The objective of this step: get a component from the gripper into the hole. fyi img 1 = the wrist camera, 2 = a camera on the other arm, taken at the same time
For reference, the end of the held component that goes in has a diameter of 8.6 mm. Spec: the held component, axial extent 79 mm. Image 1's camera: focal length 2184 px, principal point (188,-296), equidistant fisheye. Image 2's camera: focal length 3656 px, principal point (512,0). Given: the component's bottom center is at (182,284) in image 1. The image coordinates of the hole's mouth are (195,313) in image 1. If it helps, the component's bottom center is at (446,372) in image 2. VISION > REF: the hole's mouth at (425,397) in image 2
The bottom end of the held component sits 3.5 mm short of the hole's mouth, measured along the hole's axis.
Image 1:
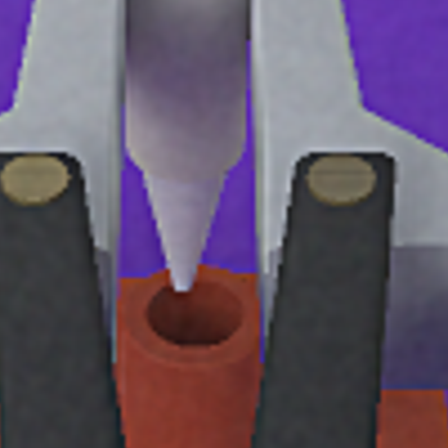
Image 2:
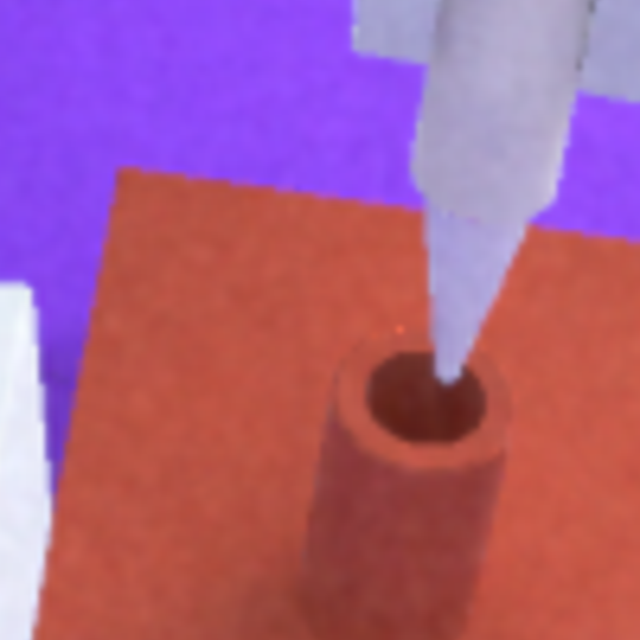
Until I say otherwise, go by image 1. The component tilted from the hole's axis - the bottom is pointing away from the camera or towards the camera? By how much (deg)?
Away, 5°
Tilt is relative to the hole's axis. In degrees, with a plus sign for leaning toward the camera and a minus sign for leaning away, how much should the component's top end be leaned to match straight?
-5°
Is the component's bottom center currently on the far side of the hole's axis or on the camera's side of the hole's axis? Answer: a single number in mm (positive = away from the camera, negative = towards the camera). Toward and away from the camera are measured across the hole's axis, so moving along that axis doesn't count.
0
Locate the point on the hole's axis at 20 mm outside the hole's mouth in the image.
(195,155)
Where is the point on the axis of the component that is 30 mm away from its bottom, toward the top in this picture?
(186,55)
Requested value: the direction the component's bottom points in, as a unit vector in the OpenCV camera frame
[-0.01, 0.83, 0.56]
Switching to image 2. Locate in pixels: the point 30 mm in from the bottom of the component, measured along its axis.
(504,64)
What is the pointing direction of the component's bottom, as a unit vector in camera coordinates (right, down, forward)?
[-0.14, 0.78, 0.61]
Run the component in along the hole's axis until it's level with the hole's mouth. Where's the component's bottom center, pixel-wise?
(440,403)
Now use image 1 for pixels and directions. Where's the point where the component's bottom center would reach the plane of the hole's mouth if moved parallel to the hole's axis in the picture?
(182,311)
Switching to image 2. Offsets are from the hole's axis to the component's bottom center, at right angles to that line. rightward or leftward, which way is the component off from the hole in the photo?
rightward
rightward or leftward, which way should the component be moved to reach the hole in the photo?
leftward
